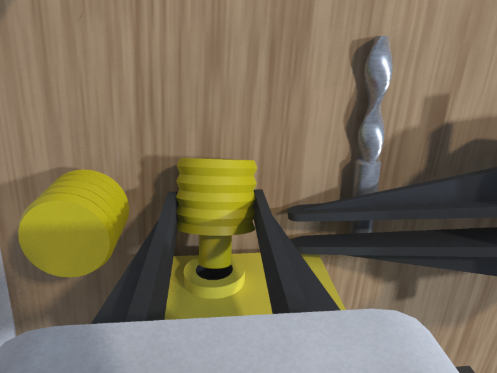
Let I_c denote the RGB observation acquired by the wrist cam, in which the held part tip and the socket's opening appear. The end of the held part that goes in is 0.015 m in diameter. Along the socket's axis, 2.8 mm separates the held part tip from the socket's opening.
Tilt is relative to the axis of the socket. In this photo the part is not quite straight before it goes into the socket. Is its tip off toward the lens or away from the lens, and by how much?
Toward the lens, 17°
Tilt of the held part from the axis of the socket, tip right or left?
left
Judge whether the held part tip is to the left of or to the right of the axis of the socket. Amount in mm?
right, 0.3 mm
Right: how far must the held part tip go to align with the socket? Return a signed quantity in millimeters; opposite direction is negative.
-0.3
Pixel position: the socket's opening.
(214, 269)
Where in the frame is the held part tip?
(214, 264)
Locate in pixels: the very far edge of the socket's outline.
(214, 259)
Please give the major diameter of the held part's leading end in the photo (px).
31 px
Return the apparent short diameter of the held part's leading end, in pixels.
8 px
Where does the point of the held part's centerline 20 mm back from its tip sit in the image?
(215, 221)
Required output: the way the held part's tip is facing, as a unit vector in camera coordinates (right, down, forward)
[-0.03, 1.00, 0.08]
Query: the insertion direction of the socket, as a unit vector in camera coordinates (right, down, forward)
[-0.01, 0.93, 0.36]
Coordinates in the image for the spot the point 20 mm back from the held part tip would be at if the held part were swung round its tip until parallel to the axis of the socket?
(213, 225)
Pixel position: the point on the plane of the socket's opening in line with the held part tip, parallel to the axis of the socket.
(214, 269)
